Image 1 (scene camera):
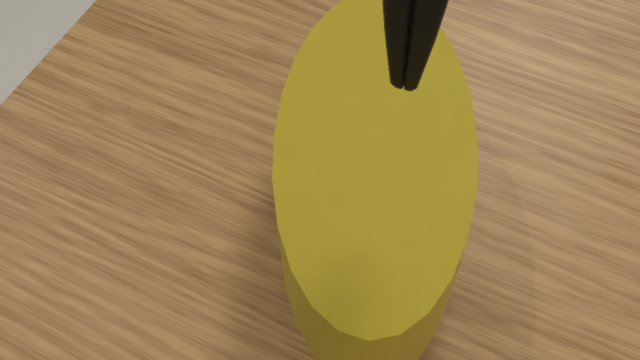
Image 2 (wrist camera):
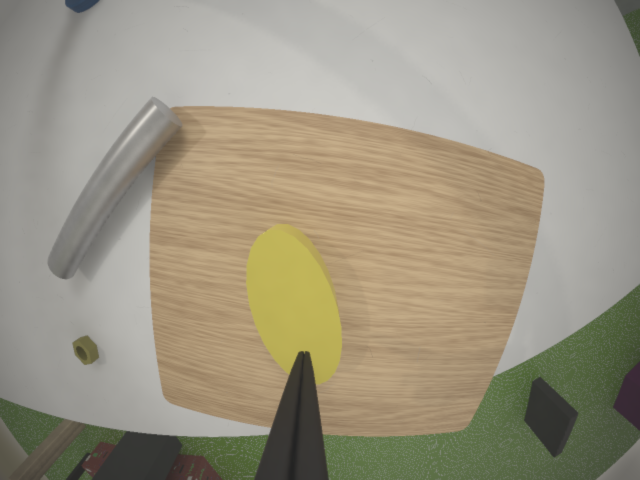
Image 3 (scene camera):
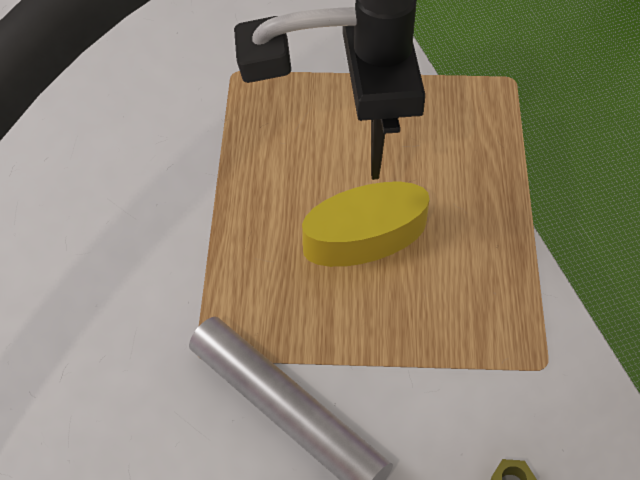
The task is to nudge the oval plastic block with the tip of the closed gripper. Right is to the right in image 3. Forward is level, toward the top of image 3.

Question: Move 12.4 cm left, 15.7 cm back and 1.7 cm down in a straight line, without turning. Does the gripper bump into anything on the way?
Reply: No.
